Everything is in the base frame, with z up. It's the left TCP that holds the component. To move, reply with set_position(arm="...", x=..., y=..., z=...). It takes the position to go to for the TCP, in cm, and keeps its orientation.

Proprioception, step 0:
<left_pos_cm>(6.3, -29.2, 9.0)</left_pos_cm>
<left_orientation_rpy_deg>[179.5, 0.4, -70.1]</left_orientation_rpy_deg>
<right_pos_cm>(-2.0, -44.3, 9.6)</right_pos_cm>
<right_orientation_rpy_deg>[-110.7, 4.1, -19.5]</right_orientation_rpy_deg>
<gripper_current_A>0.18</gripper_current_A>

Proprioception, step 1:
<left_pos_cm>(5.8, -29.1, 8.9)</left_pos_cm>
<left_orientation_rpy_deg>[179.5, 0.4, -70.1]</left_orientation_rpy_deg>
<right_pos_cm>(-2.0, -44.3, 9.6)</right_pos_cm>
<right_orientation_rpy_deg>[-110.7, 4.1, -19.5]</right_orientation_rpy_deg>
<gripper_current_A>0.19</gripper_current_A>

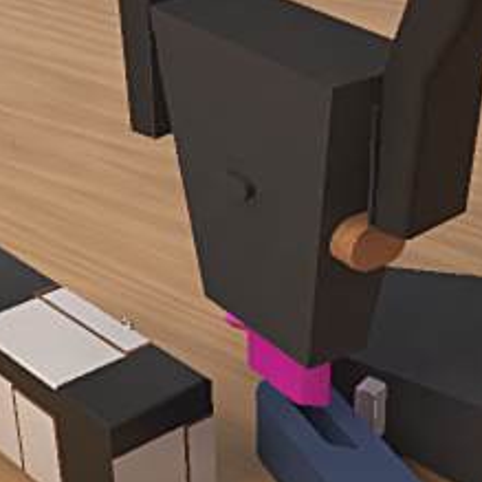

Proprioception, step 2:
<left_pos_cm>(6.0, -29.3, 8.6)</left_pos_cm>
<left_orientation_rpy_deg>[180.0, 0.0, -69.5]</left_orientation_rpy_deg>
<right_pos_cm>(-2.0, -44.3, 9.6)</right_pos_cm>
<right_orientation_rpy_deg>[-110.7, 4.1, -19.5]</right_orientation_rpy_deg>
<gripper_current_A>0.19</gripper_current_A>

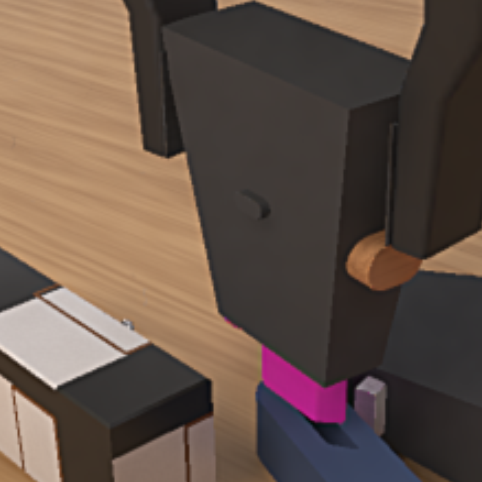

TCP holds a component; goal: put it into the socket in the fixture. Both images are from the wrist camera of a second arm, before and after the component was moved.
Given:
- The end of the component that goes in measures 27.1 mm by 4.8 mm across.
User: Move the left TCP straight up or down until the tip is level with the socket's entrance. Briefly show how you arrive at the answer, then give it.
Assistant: Now at (6.0, -29.3, 8.6)
Move by (0.0, 0.0, -0.2)
x: 6.0 + 0.0 = 6.0
y: -29.3 + 0.0 = -29.3
z: 8.6 - 0.2 = 8.4
So: set_position(arm="left", x=6.0, y=-29.3, z=8.4)

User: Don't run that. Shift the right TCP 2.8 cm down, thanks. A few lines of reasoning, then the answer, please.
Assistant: Now at (-2.0, -44.3, 9.6)
Move by (0.0, 0.0, -2.8)
x: -2.0 + 0.0 = -2.0
y: -44.3 + 0.0 = -44.3
z: 9.6 - 2.8 = 6.8
So: set_position(arm="right", x=-2.0, y=-44.3, z=6.8)
